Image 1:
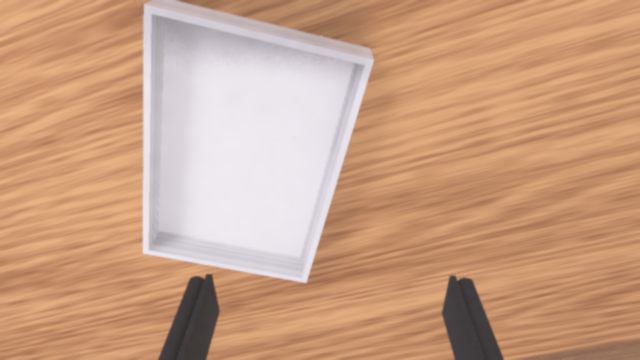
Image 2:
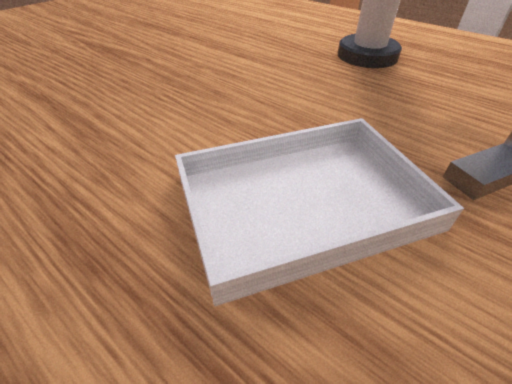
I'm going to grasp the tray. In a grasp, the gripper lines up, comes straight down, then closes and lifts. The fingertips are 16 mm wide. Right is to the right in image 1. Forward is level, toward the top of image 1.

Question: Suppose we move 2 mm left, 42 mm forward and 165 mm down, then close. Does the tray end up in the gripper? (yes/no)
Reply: no
